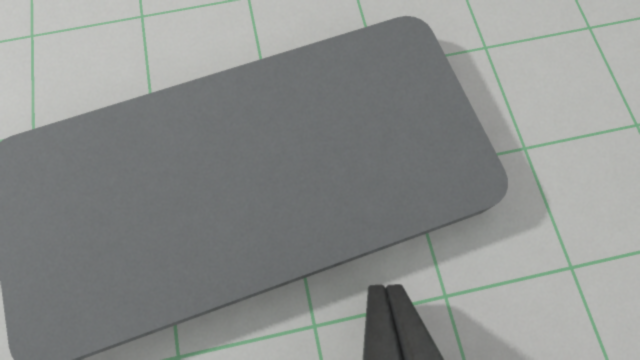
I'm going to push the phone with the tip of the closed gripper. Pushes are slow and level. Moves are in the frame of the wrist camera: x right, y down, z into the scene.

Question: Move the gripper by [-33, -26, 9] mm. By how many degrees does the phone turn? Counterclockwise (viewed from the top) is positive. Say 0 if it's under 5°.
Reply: 0

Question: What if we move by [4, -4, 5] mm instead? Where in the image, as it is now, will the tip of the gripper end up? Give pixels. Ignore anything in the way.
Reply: [394, 281]
